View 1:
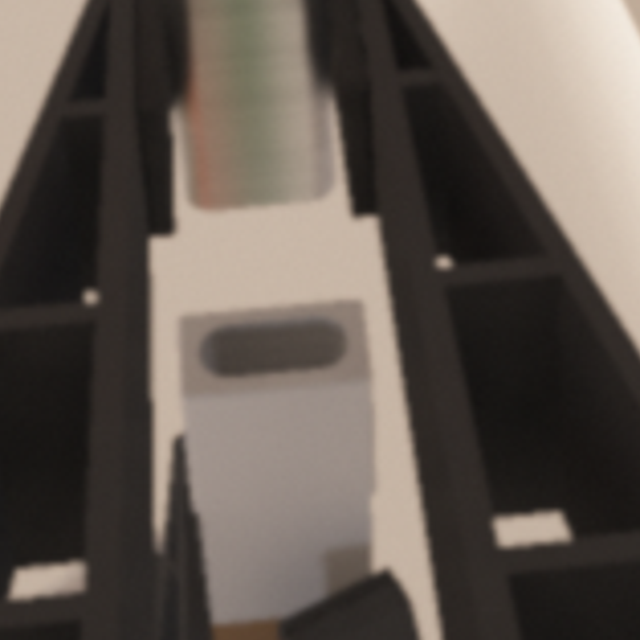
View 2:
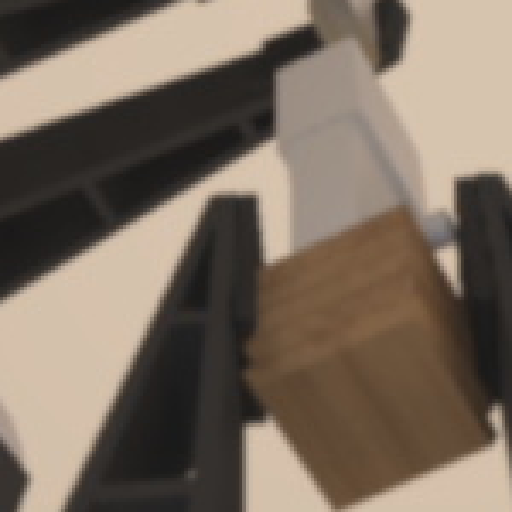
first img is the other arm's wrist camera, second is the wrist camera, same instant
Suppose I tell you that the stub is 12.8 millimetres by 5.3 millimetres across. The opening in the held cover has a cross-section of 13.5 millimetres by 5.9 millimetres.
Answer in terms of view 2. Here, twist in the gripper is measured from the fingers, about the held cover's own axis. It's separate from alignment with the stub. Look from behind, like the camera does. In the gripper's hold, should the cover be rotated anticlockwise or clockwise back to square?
It should be rotated clockwise by 23 degrees.
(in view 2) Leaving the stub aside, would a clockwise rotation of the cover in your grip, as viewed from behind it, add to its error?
No
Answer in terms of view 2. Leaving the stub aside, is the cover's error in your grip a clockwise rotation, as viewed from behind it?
No
